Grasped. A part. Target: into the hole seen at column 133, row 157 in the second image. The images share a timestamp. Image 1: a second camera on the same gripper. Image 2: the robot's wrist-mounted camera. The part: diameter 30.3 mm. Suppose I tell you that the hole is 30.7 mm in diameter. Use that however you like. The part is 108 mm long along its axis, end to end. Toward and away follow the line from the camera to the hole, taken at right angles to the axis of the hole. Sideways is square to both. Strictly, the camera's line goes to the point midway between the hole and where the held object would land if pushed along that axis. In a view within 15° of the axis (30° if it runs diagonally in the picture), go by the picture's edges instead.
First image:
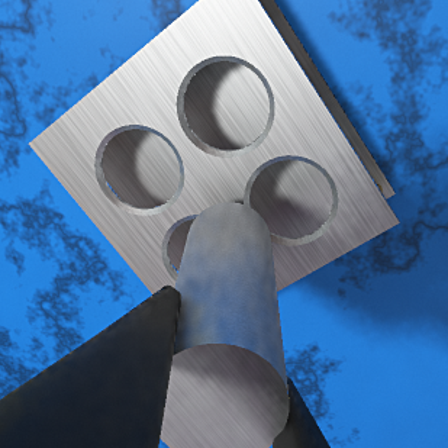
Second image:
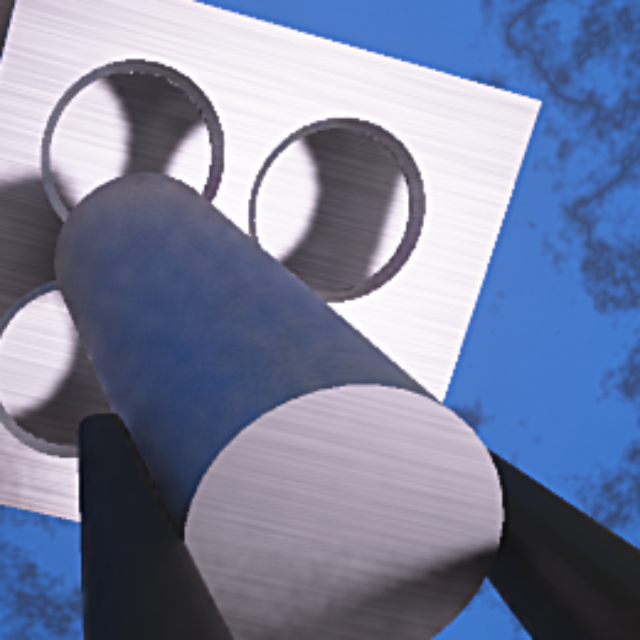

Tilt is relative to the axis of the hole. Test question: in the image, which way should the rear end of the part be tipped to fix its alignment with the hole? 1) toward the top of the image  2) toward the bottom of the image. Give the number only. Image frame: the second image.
1

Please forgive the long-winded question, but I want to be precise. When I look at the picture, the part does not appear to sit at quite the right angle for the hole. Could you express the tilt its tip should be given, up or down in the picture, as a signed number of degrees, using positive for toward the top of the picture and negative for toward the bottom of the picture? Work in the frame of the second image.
-9°

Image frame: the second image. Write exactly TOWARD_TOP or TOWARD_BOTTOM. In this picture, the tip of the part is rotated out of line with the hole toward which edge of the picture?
TOWARD_TOP

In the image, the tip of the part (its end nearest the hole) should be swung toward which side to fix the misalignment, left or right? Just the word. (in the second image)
left

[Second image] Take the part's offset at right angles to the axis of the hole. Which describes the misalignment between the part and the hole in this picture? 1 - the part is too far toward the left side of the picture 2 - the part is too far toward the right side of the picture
1

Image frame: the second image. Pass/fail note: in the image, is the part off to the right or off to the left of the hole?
Off to the left

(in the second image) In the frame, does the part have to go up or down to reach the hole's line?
It has to go up in the frame.
